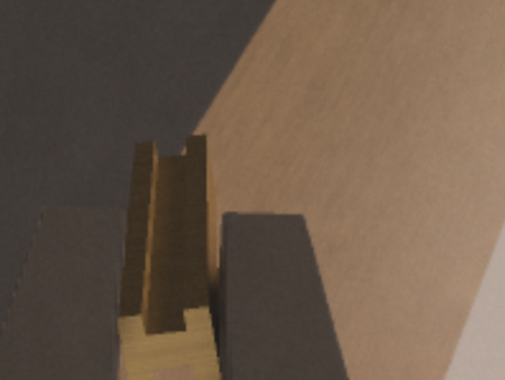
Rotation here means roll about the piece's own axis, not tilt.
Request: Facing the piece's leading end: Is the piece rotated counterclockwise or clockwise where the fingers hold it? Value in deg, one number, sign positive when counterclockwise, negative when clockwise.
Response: -11

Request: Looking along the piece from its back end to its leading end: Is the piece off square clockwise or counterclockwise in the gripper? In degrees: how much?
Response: 11° counterclockwise

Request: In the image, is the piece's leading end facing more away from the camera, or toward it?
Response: Away
